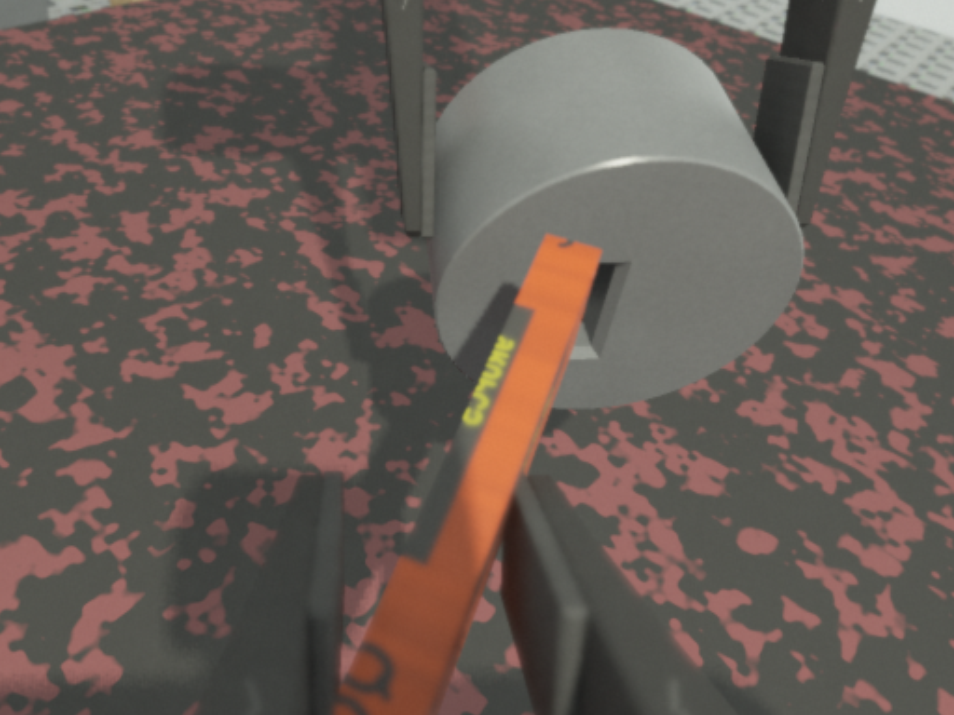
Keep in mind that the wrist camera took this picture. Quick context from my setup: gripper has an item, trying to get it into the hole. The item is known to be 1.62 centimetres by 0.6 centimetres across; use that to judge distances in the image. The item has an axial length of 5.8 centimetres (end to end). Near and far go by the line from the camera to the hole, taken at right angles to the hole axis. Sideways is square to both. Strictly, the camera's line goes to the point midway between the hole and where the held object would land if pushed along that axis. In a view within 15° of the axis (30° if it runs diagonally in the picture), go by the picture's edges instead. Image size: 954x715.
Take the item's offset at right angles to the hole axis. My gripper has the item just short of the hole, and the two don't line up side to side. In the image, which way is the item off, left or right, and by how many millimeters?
Left, 1 mm

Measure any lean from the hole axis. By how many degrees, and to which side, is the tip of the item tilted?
24° to the right

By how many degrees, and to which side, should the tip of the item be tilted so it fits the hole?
24° to the left

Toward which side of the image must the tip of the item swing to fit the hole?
Left

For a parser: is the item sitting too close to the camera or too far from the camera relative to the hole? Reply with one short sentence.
It is too close to the camera.

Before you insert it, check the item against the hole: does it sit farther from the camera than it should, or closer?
Closer

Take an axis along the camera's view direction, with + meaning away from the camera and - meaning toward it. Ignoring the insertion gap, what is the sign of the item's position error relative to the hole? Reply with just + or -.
-
